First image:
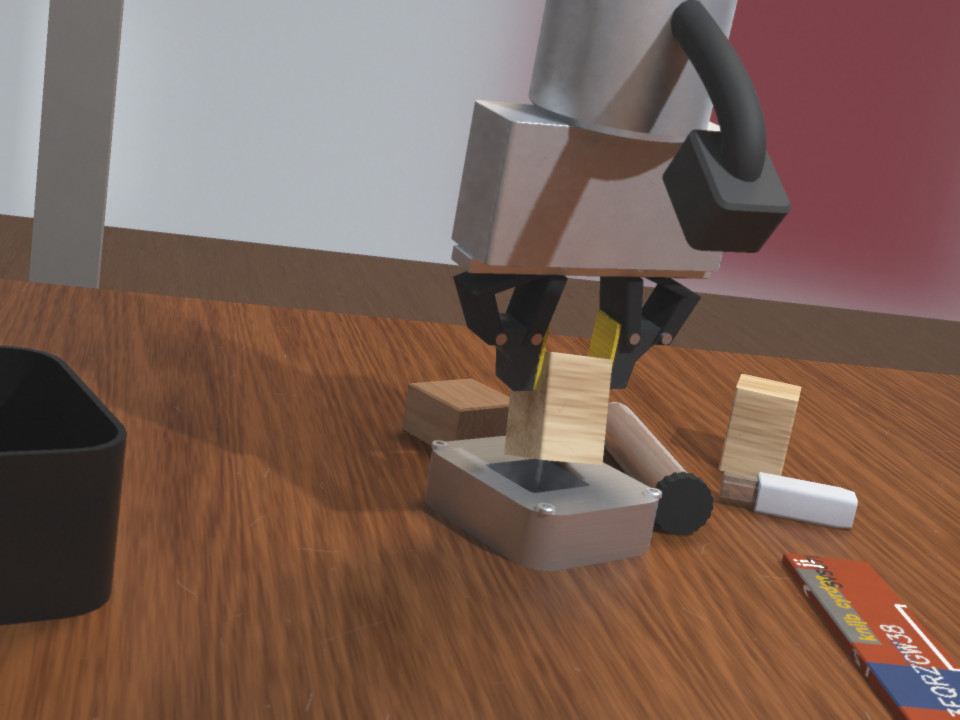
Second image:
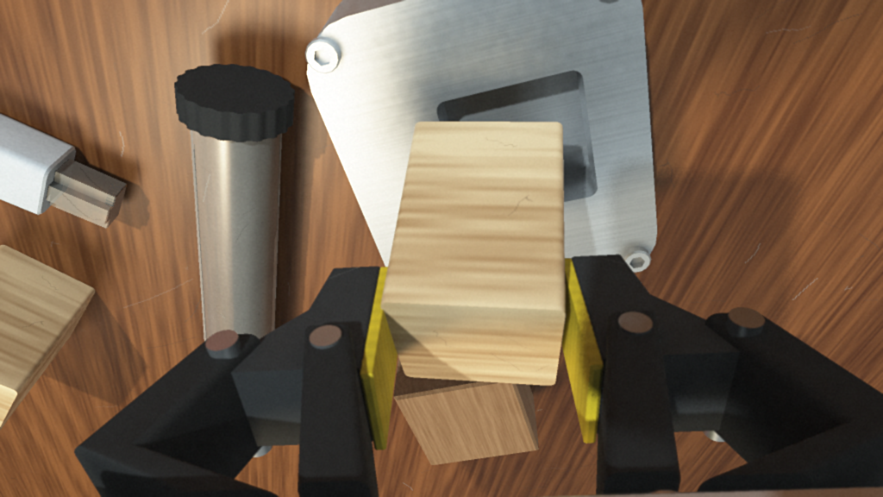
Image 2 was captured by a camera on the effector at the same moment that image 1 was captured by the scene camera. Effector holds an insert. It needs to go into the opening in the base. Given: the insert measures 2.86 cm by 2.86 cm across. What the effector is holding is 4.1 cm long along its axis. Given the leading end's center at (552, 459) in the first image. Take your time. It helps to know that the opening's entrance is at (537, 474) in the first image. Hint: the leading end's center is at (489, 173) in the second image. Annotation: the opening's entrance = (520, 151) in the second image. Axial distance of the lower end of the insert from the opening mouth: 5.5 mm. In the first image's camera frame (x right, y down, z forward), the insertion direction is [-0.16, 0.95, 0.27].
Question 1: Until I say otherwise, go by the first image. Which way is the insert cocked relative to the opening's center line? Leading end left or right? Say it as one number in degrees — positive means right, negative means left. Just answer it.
+5

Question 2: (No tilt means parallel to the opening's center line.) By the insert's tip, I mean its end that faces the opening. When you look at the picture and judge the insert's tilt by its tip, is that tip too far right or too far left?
The tip is too far right.
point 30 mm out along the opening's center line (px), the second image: (531, 232)

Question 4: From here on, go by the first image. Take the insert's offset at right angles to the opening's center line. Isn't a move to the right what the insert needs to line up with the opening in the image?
No

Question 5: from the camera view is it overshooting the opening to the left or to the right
to the right
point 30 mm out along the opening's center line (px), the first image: (550, 401)
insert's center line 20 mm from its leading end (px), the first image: (557, 408)
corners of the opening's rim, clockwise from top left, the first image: (483, 464), (542, 457), (591, 485), (532, 493)

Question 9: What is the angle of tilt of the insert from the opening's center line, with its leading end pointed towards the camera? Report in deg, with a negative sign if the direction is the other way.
+17

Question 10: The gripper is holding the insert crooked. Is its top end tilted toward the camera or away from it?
away

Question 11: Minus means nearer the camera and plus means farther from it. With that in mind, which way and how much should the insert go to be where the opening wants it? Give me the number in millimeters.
-5.2 mm

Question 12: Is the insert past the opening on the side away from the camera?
Yes
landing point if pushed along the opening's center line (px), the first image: (550, 472)
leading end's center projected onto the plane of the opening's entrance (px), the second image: (489, 160)
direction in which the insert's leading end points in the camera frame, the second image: [0.10, -0.82, 0.57]

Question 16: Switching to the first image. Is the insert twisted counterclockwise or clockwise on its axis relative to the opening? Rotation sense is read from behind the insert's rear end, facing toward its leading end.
clockwise

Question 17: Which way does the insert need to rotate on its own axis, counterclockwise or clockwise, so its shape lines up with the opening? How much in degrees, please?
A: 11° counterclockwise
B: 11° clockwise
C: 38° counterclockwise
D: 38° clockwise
A

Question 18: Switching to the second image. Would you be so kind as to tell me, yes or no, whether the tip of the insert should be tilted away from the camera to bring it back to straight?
Yes

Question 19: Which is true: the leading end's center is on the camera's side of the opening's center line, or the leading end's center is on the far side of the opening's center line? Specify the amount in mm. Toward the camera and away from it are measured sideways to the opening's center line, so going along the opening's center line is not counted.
1.3 mm to the far side

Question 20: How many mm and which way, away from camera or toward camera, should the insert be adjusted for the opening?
1.3 mm toward the camera.
